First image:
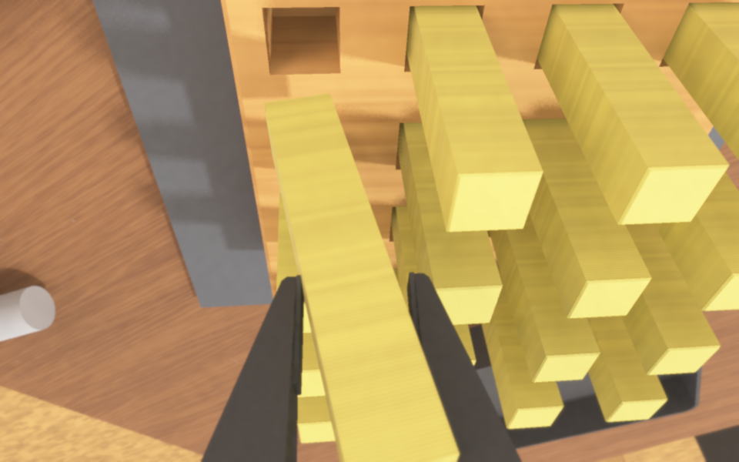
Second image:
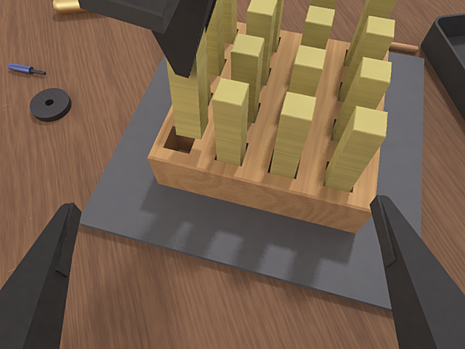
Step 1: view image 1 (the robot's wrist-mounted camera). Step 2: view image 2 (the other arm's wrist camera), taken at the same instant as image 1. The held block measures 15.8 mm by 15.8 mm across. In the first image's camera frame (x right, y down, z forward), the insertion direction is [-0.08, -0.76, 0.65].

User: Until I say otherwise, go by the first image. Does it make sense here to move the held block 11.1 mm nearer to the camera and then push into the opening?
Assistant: No. Tilt the held block's rear end 9.8° to the left, pivoting on its tip. Then make that move, and guide it straight in.
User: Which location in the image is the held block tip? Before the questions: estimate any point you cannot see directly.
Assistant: [299, 123]
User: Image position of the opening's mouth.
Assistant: [303, 42]
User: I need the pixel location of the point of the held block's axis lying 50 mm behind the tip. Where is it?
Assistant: [345, 283]
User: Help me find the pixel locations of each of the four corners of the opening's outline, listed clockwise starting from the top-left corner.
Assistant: [261, 7], [339, 6], [340, 73], [269, 74]
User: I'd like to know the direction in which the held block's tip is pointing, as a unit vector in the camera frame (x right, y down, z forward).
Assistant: [-0.25, -0.73, 0.64]
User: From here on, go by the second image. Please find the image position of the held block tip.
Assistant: [192, 128]
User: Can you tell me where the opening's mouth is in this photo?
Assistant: [180, 139]
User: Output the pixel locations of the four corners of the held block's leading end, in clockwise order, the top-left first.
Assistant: [185, 118], [207, 123], [200, 139], [177, 134]
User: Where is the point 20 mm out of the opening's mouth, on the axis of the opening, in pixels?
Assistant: [176, 121]
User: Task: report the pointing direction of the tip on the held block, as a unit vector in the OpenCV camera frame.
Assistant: [-0.04, 0.62, 0.78]
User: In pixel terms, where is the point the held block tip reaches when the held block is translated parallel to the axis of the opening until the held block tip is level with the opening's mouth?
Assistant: [195, 145]
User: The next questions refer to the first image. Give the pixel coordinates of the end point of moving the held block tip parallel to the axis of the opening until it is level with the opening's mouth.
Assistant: [299, 79]
